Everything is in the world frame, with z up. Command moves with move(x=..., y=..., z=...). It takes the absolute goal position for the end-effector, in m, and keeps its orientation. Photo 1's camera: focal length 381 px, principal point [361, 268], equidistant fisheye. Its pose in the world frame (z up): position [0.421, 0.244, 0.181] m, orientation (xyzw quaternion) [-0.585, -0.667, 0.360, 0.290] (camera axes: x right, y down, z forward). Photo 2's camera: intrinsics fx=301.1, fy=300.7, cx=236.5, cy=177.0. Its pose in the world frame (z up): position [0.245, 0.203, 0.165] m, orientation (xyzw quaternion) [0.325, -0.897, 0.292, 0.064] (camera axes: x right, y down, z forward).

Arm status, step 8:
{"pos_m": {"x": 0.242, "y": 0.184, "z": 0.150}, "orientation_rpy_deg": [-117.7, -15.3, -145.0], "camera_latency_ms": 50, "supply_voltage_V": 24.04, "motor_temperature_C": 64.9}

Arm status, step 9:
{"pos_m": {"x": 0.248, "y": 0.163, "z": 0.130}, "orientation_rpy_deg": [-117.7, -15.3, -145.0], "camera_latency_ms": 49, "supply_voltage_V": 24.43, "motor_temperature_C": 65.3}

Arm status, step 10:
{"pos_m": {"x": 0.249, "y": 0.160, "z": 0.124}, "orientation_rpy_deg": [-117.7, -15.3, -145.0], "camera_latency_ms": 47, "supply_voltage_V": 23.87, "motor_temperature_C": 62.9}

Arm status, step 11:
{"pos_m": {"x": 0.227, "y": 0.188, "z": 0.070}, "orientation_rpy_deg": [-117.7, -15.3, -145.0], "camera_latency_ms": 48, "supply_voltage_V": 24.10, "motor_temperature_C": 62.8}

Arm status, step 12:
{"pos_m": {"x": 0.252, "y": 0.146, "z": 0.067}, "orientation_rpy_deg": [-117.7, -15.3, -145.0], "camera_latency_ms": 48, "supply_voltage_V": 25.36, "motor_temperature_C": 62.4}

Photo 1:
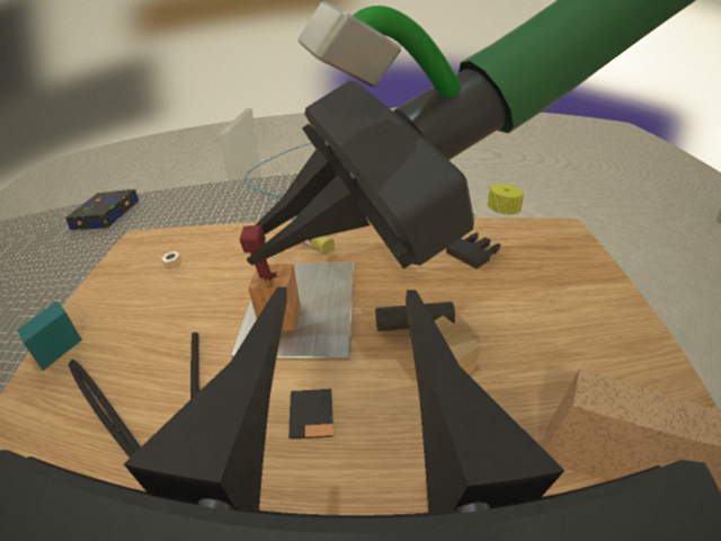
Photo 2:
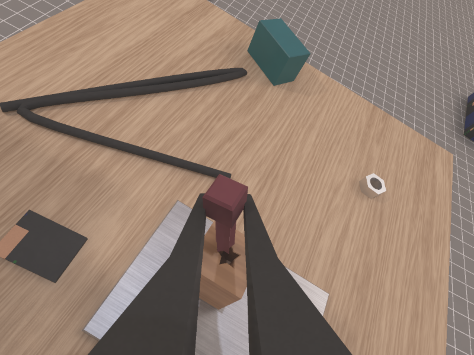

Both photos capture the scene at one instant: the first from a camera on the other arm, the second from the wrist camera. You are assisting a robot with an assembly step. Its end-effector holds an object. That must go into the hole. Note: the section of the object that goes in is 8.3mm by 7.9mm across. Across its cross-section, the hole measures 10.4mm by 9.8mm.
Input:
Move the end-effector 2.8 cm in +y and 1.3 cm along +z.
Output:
move(x=0.252, y=0.174, z=0.080)
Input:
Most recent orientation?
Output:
[-117.7, -15.3, -145.0]
